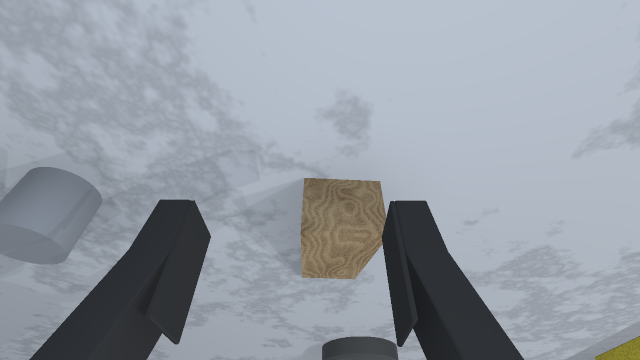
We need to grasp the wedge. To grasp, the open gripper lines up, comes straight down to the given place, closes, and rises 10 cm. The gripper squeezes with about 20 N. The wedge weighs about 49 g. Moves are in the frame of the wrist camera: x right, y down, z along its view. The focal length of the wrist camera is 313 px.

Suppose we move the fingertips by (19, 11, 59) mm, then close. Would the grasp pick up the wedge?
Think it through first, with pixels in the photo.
Open fingertips: (283, 225) and (399, 225)
Their height above the table: 20 mm
Way in: clear.
The fingers overlap it by 14 mm from their tips.
Width at the pads: 41 mm
Once gripped, the pads press on it head-on.
Weight: about 49 g
Center of mass: (336, 238), 26 mm horizontally from the middle of where it's gripped
The pads can hold that.
Answer: Yes.

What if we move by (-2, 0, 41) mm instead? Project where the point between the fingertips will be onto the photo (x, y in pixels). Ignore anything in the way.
(298, 208)
